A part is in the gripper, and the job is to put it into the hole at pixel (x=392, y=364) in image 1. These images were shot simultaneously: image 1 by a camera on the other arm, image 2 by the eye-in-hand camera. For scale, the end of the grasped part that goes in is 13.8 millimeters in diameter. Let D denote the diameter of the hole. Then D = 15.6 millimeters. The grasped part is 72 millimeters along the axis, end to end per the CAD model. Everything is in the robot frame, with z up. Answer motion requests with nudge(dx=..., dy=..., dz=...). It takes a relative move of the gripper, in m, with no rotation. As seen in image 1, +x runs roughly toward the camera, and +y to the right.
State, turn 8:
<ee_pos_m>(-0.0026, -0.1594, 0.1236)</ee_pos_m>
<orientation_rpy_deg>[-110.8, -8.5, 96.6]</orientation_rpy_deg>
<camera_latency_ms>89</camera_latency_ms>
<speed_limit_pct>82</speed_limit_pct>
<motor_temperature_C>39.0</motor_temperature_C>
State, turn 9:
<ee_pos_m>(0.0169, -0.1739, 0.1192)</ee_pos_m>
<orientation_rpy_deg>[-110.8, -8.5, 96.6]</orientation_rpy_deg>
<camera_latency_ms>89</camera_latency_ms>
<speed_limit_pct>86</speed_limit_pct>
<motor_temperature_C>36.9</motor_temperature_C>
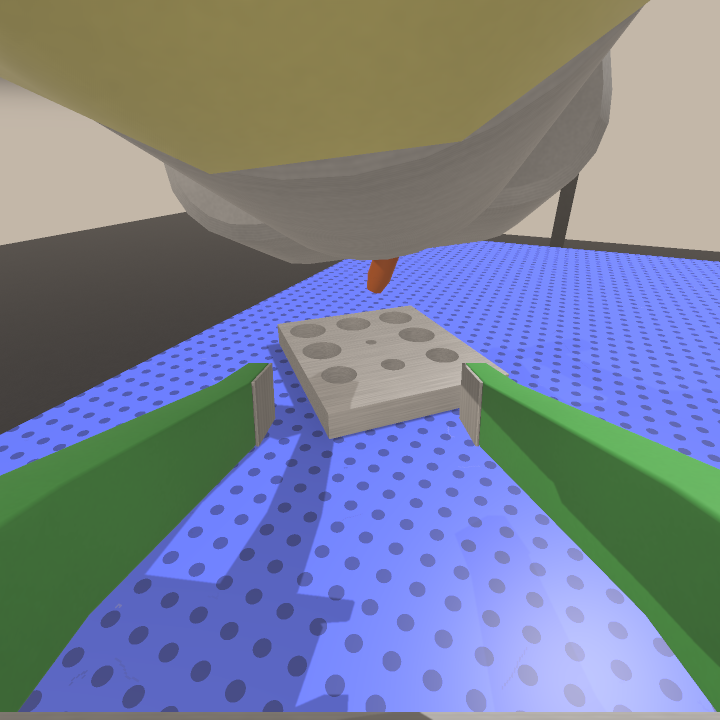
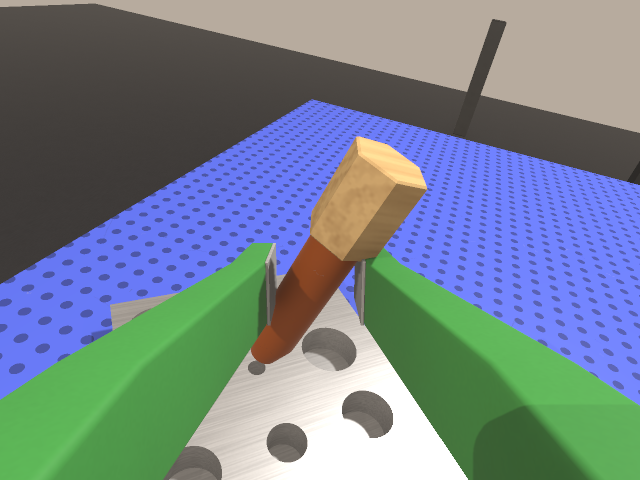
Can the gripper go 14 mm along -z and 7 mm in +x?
nudge(dx=0.0070, dy=0.0000, dz=-0.0140)
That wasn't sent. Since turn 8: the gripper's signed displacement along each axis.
(0.0195, -0.0145, -0.0044)
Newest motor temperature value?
36.9 C
